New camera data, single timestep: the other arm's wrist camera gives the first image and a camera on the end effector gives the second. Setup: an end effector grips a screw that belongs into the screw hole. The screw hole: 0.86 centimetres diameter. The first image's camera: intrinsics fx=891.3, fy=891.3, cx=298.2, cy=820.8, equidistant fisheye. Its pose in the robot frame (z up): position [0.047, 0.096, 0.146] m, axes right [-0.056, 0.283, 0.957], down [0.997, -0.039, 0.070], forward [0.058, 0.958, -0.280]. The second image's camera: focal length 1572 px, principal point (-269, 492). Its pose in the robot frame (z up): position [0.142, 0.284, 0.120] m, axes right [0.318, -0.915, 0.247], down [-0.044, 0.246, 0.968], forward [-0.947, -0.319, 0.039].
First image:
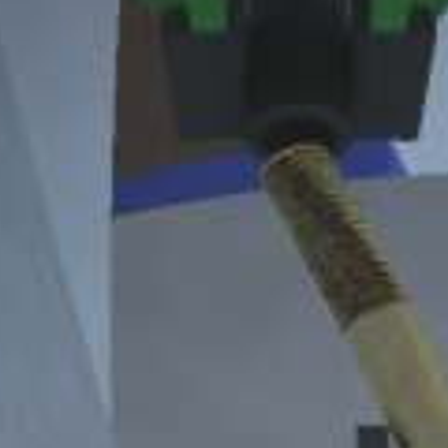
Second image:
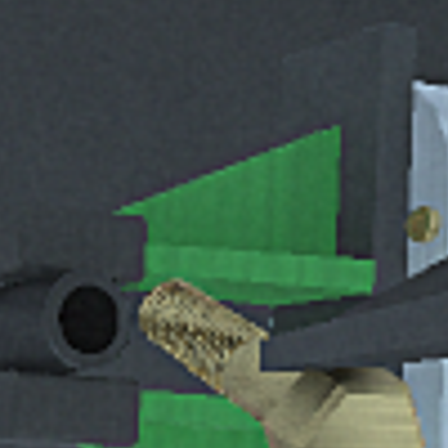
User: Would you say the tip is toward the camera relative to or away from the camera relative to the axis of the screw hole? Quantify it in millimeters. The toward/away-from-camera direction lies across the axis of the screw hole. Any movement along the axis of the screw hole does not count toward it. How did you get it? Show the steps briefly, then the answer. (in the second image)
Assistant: The second image: tip at (169, 310), screw hole at (89, 319)
The first image: tip at (292, 163), screw hole at (299, 140)
Let g be the gap along the axis, d the offset away from the second image's camera, and s the offset downward in the second image
s ≈ 0.5 mm
In the second image it looks 9.3 mm out along the axis: 0.54 g + 0.84 d = 9.3
In the first image it looks 2.7 mm out along the axis: 0.75 g - 0.65 d - 0.14 s = 2.7
Solving: g = 8.5 mm, d = 5.6 mm
Final answer: away, 5.6 mm
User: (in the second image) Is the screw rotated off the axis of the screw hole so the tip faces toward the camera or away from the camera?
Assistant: away
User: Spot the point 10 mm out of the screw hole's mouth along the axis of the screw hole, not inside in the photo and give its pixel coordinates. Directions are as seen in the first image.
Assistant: (299, 202)
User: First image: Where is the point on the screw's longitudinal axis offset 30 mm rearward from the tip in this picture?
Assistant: (415, 394)
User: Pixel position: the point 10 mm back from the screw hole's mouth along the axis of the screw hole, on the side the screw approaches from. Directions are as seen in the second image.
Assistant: (136, 311)
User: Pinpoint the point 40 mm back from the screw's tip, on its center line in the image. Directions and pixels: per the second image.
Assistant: (349, 439)
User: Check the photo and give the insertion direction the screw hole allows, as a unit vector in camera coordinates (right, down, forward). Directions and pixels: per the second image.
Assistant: [-0.33, -0.02, 0.94]
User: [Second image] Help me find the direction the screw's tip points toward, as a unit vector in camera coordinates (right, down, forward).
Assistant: [-0.18, -0.41, 0.89]
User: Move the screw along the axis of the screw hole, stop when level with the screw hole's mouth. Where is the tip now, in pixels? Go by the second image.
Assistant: (128, 317)
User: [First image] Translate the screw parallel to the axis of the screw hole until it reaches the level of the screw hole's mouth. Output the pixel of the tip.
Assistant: (292, 109)
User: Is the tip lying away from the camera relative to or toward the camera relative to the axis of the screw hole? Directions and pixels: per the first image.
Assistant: toward
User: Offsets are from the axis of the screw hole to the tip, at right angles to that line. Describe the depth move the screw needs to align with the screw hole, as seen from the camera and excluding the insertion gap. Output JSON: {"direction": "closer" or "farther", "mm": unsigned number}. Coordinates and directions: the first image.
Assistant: {"direction": "farther", "mm": 5.5}
